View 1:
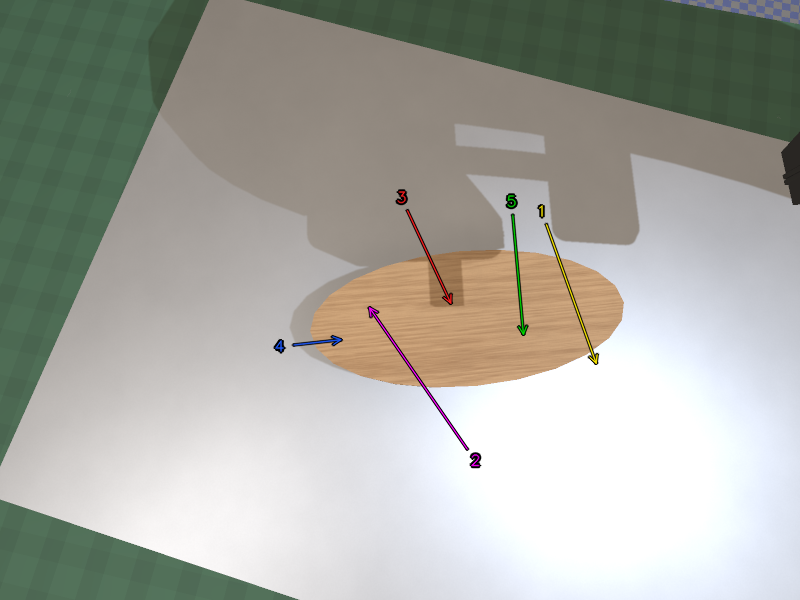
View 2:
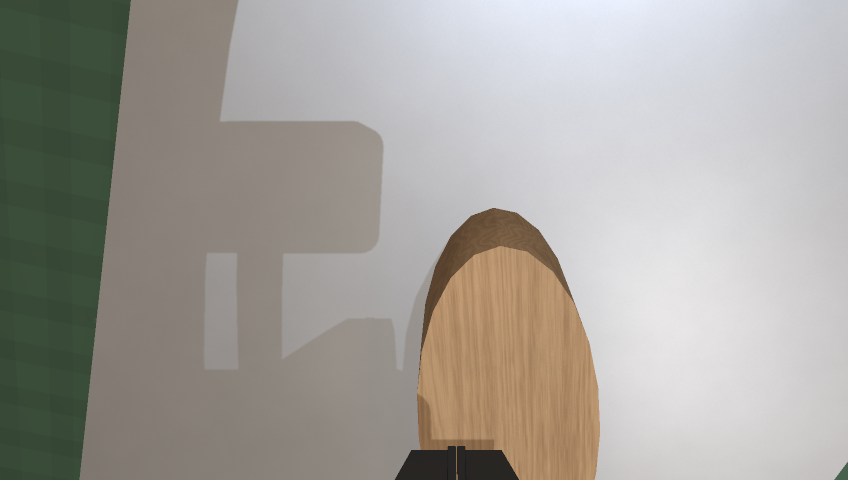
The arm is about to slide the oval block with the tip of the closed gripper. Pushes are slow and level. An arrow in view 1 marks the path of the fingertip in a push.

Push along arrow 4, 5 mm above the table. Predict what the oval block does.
It slides along with almost no turn.
